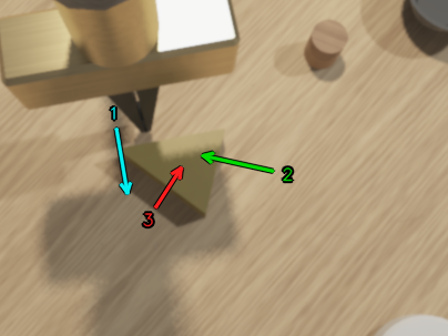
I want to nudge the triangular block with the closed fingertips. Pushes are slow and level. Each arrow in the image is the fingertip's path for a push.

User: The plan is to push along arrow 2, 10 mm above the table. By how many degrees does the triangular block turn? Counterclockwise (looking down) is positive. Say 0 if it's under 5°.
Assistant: 21
